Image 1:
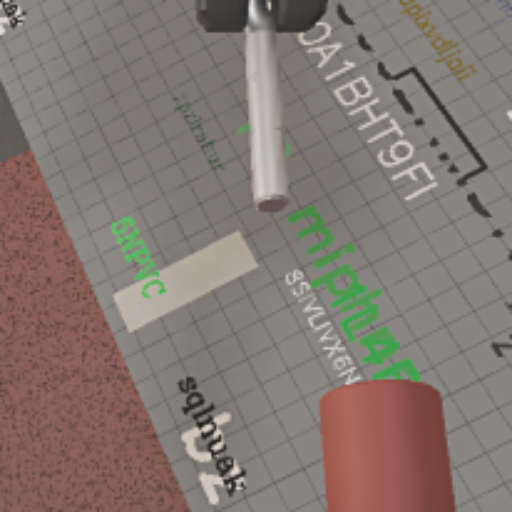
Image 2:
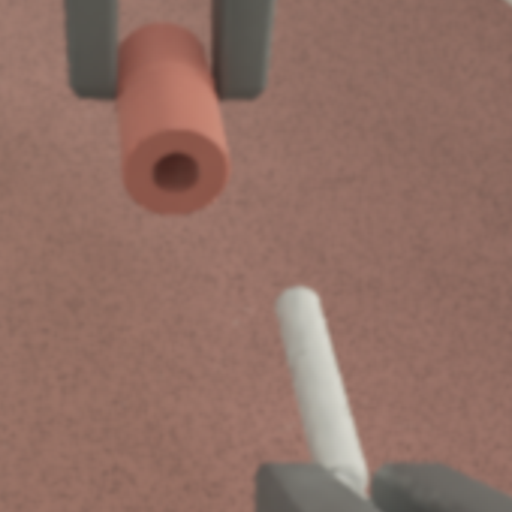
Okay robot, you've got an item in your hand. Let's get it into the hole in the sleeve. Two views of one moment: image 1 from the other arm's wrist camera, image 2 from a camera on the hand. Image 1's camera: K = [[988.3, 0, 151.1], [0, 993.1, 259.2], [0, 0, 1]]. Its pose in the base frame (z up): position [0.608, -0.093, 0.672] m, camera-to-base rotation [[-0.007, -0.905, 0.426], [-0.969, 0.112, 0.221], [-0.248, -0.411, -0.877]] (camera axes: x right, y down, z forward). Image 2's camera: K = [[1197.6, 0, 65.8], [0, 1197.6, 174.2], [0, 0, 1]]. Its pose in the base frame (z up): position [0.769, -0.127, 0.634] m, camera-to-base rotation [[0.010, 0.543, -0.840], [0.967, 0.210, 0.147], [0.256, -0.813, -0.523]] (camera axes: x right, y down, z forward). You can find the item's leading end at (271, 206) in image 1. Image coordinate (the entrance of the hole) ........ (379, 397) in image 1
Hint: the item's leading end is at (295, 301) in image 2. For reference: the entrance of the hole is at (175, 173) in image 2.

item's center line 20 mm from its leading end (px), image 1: (263, 75)
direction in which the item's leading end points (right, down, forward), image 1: [0.00, 0.90, -0.43]
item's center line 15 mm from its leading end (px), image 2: (321, 398)
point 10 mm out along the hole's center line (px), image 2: (182, 218)
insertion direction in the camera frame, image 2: [0.00, -0.54, 0.84]
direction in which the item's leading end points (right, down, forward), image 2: [-0.01, -0.55, 0.84]
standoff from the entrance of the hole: 25.1 mm
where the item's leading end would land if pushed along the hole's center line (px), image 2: (263, 175)
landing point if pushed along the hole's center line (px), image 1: (282, 398)

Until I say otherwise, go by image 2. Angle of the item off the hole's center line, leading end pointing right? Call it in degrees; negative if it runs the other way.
0

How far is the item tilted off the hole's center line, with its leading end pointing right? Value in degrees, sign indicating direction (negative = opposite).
0

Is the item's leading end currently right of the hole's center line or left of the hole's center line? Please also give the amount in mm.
10.6 mm right

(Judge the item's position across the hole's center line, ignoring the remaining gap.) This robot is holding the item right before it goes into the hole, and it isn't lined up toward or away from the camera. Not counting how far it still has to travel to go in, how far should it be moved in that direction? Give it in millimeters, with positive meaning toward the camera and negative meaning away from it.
+3.0 mm

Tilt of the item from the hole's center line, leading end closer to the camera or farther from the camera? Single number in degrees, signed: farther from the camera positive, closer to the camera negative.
0
